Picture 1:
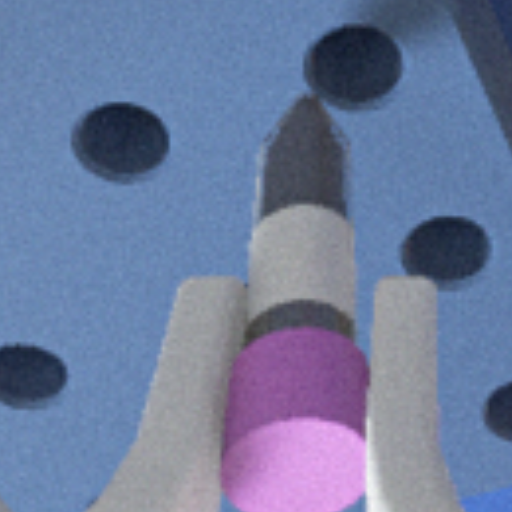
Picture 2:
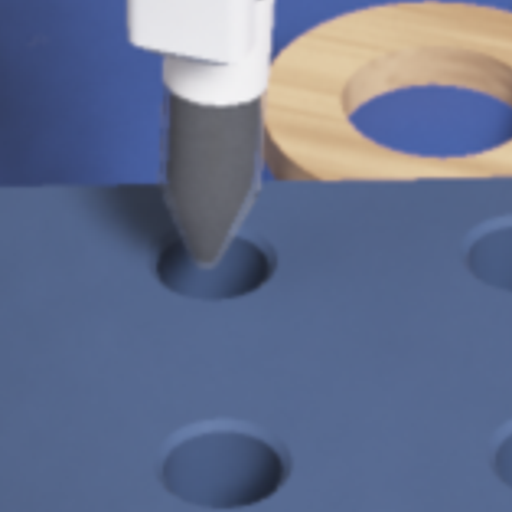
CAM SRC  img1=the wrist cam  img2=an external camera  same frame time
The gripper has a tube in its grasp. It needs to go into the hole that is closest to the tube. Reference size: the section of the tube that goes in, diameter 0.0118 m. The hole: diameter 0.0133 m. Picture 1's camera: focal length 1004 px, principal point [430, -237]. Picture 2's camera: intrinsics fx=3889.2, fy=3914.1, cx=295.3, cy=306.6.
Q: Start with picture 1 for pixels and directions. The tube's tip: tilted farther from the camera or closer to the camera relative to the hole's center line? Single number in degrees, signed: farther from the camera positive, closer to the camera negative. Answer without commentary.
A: -1
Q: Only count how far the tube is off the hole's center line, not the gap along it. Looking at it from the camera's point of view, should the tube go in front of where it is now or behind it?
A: front
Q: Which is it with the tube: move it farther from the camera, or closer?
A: Move it closer to the camera, 2.3 mm.
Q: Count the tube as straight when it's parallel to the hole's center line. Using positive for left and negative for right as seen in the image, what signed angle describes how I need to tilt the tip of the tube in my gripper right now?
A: -6°
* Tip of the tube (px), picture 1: [306, 98]
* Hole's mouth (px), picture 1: [356, 68]
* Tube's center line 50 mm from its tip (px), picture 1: [297, 471]
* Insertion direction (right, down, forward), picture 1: [0.00, -0.36, 0.93]
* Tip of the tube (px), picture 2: [205, 262]
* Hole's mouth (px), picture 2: [212, 260]
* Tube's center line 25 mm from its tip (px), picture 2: [215, 74]
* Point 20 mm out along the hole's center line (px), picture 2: [211, 120]
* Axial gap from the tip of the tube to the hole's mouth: 4.7 mm
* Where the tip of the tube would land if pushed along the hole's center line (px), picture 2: [205, 294]
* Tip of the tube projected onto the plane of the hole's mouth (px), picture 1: [310, 76]
